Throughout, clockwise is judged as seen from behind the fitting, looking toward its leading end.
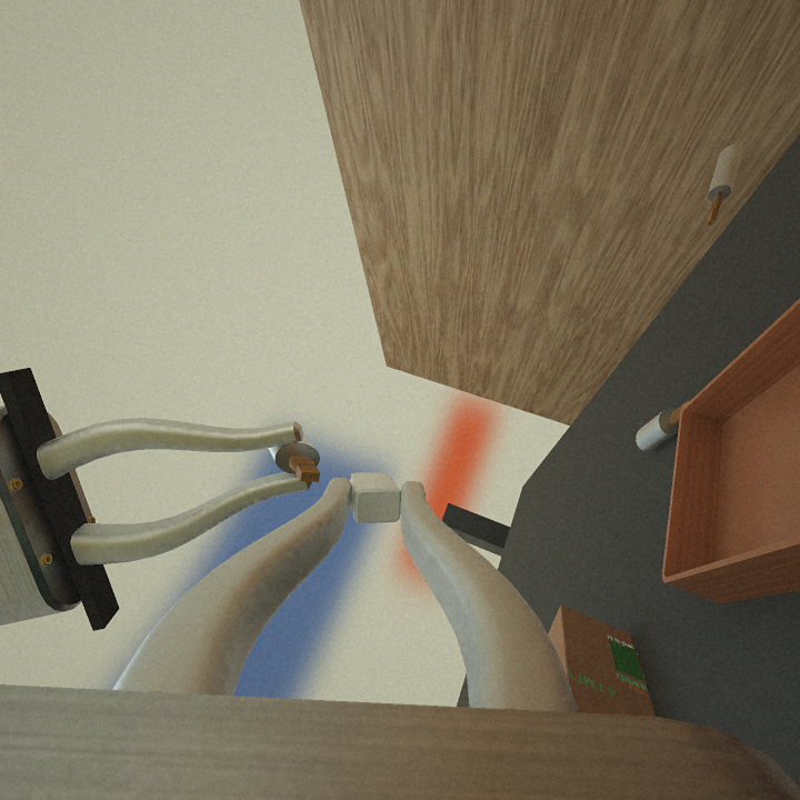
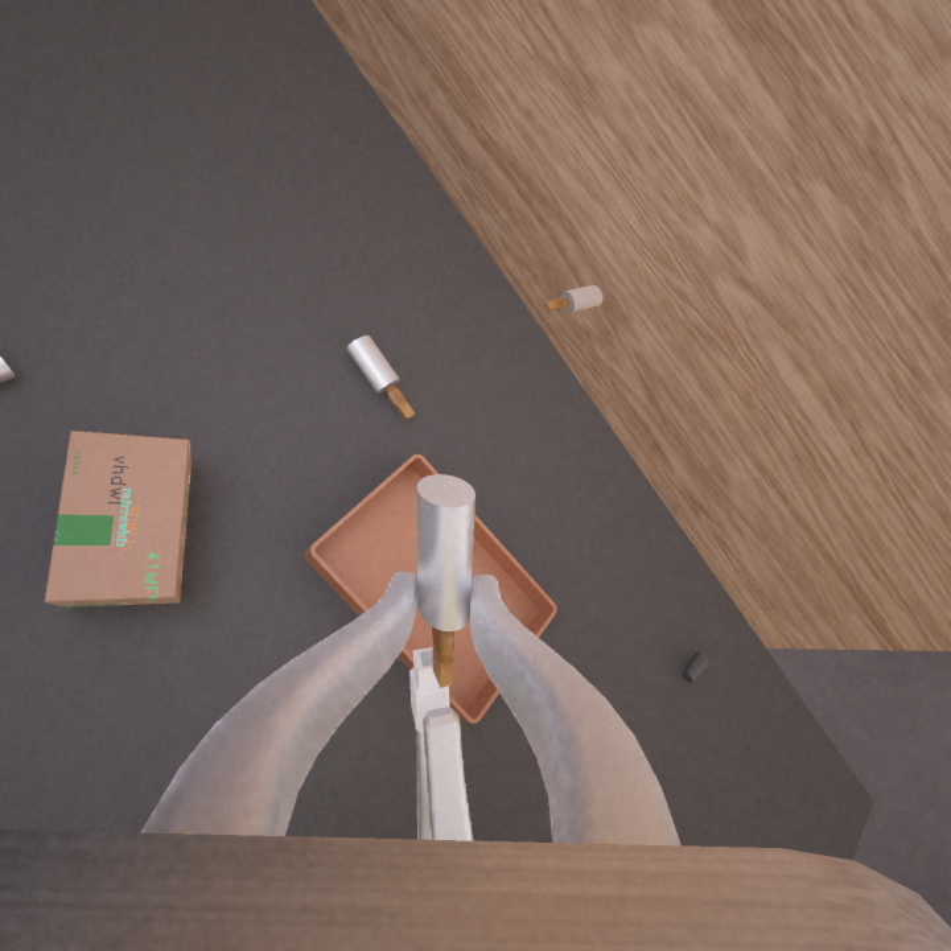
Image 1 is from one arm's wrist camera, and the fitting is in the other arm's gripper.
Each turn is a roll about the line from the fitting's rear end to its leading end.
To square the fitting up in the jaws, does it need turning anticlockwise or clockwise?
clockwise
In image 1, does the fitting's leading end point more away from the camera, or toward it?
toward
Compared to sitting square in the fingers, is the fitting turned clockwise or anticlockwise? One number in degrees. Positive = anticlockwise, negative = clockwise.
21
